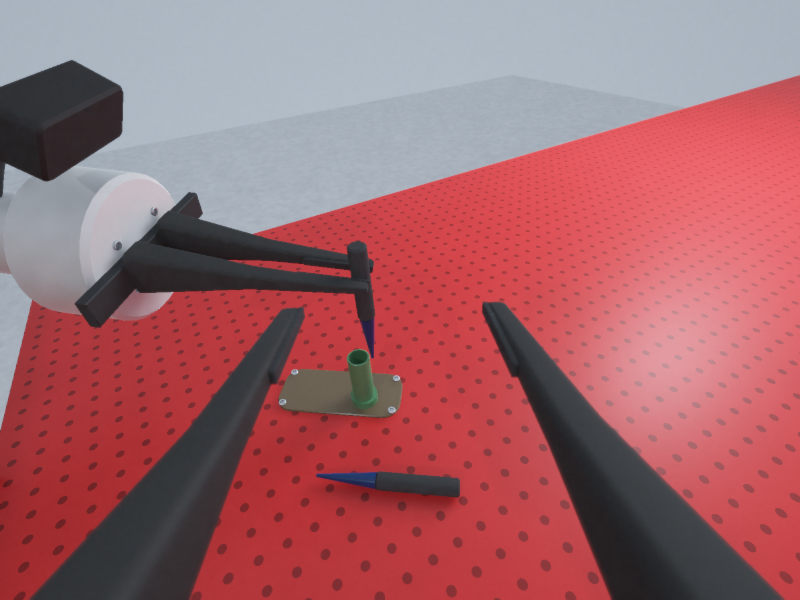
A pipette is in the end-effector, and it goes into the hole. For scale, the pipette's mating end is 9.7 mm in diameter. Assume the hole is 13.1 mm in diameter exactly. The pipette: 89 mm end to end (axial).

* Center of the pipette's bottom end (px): (372, 357)
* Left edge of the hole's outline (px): (348, 358)
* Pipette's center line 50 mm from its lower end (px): (364, 301)
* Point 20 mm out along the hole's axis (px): (354, 335)
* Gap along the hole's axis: 0.2 mm
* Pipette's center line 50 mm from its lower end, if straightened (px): (365, 299)
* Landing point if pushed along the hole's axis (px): (372, 357)

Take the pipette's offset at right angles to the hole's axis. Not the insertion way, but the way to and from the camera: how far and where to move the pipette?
2.4 mm farther from the camera

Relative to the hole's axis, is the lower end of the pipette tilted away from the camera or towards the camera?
Away

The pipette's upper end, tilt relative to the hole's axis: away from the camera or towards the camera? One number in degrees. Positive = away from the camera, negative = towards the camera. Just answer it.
-2
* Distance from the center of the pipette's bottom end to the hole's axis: 9.9 mm
